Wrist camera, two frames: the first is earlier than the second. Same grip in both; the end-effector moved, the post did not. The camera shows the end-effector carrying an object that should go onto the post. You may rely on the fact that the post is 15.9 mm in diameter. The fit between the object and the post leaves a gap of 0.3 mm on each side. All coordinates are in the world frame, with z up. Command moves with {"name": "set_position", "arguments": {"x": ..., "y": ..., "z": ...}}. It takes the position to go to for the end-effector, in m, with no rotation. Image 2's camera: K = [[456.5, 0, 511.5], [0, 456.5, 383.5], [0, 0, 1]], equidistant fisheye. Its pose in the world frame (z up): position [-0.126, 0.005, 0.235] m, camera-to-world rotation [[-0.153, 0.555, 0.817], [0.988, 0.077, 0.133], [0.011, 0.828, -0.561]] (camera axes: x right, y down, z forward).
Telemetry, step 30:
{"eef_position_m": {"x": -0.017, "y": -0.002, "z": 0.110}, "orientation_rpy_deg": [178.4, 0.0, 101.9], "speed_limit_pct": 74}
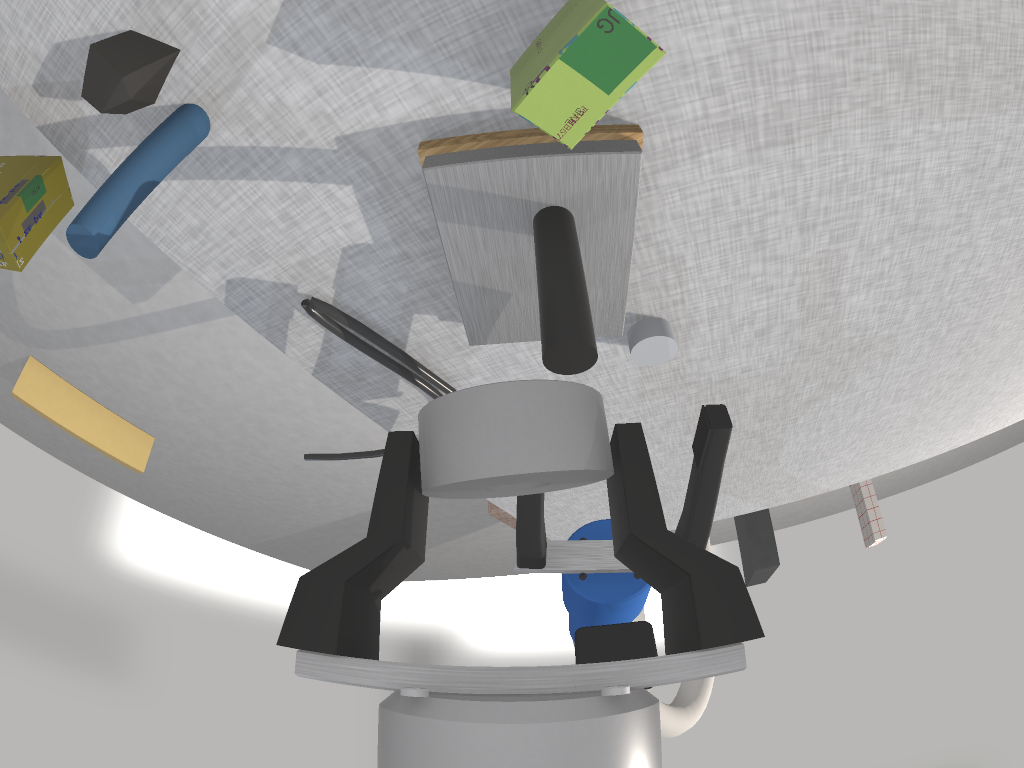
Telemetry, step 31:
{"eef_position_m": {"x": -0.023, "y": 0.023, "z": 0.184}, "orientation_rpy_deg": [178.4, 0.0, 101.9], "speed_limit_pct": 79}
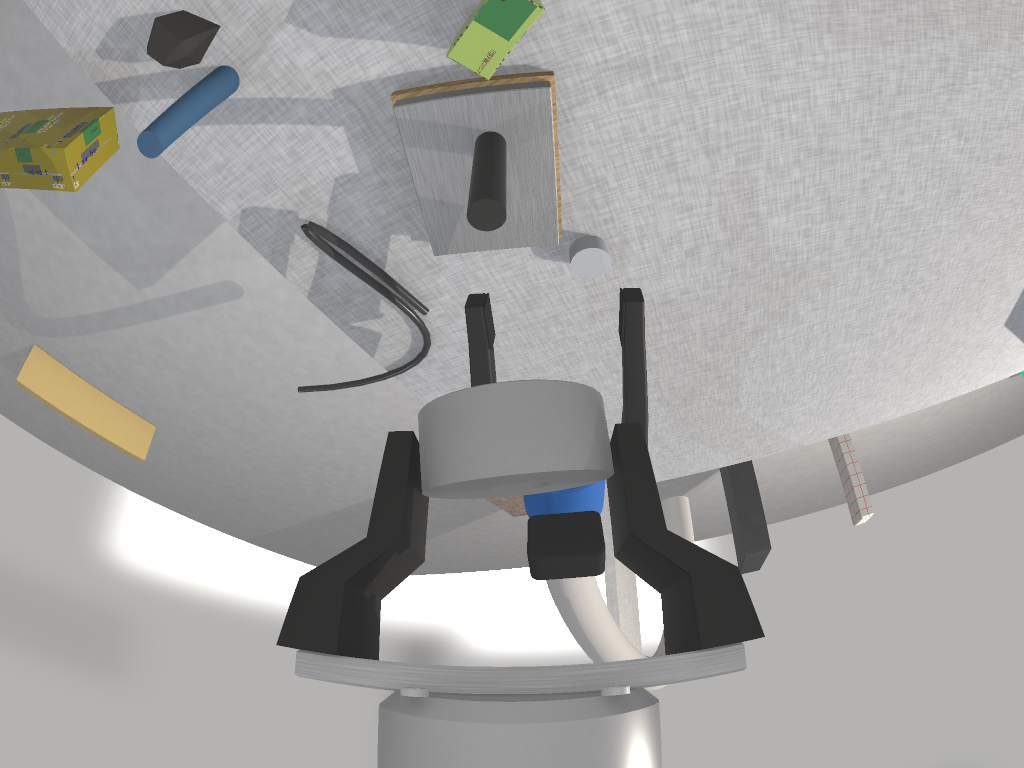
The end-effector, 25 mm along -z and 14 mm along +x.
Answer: {"name": "set_position", "arguments": {"x": -0.009, "y": 0.023, "z": 0.159}}
